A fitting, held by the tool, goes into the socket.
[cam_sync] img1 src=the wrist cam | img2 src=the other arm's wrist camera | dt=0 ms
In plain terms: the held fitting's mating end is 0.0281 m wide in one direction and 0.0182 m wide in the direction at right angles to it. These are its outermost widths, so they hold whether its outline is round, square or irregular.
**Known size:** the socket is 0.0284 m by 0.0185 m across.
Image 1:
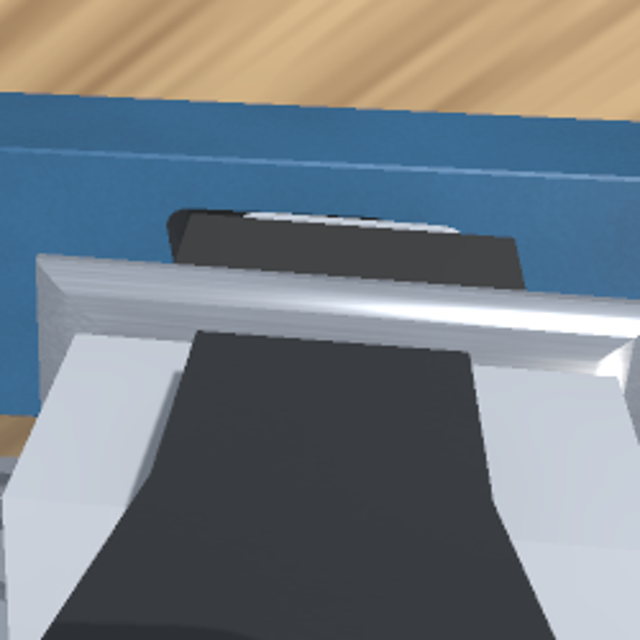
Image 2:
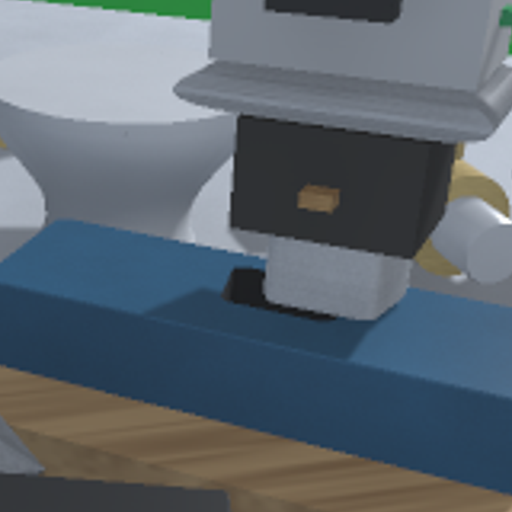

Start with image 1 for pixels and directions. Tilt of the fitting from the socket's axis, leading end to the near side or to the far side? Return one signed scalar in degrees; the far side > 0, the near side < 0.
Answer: 2

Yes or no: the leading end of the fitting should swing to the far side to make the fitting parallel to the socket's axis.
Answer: No
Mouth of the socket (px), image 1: [278, 279]
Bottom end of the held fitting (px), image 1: [346, 282]
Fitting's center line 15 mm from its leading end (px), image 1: [343, 336]
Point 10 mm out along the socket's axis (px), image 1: [274, 317]
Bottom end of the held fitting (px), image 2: [329, 296]
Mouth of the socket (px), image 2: [287, 294]
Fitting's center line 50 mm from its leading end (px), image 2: [360, 48]
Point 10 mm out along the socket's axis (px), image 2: [292, 249]
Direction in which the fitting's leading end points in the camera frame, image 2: [-0.01, 0.88, 0.48]
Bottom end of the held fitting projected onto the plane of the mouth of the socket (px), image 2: [328, 301]
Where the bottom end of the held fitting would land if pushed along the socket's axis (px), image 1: [346, 278]

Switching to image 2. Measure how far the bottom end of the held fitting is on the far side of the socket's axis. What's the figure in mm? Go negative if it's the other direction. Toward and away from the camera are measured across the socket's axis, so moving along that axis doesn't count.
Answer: -1.4

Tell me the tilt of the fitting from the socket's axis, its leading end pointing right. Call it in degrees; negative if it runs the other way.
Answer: 1
